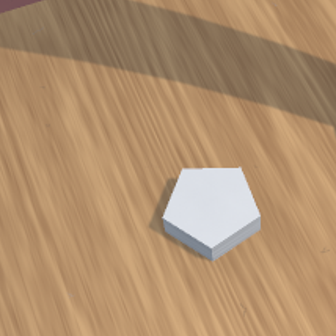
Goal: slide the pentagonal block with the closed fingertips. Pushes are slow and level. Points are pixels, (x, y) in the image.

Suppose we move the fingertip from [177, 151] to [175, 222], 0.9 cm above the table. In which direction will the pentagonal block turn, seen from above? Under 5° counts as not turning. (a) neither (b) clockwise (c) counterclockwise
c
